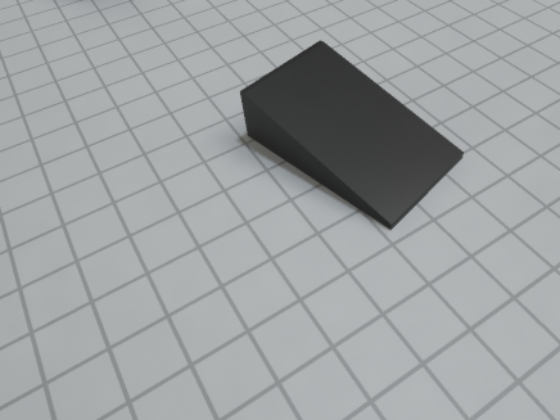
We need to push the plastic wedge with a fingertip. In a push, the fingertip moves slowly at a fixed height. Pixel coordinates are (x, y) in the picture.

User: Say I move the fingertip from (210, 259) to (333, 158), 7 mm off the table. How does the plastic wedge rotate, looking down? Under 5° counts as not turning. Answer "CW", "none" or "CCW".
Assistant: CCW
